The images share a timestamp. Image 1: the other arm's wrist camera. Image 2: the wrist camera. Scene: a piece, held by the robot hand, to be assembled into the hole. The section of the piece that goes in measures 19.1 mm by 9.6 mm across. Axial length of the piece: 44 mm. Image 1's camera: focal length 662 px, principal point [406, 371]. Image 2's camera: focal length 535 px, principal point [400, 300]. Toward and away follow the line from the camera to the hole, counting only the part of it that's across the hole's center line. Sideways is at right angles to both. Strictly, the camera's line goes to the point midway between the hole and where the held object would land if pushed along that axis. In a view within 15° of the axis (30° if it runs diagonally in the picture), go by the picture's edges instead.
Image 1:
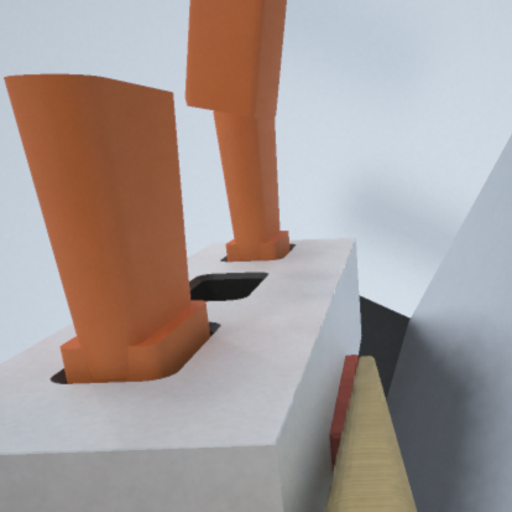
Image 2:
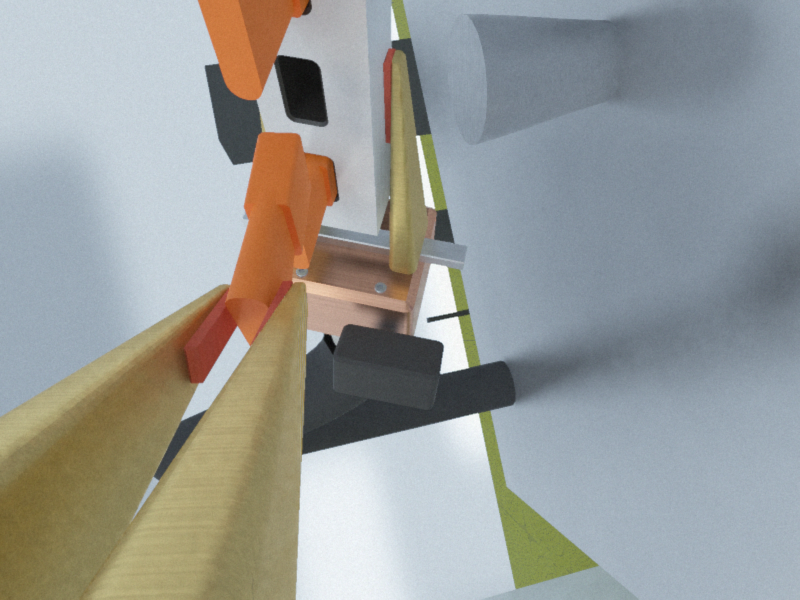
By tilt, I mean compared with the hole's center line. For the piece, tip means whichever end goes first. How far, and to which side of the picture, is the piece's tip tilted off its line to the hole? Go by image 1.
11° to the left
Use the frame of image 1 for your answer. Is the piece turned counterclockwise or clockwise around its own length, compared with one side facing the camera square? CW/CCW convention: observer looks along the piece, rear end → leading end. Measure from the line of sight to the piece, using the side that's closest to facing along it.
Clockwise
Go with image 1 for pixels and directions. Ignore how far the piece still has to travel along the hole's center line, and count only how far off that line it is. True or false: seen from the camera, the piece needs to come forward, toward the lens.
True
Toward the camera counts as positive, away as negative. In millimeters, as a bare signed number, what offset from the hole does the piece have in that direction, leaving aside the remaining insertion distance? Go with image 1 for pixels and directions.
-1.0
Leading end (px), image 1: [233, 113]
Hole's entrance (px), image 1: [220, 285]
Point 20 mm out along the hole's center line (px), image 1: [203, 152]
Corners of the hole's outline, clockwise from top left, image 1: [165, 301], [203, 274], [265, 272], [240, 299]
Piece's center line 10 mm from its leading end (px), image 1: [239, 40]
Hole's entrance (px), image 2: [302, 93]
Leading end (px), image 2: [286, 160]
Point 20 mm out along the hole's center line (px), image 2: [277, 148]
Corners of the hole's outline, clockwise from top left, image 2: [275, 56], [316, 63], [326, 125], [289, 119]
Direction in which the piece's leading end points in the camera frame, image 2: [0.03, -0.88, 0.47]
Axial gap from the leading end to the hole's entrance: 25.2 mm
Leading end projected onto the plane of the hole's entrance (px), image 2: [318, 89]
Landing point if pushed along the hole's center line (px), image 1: [252, 282]
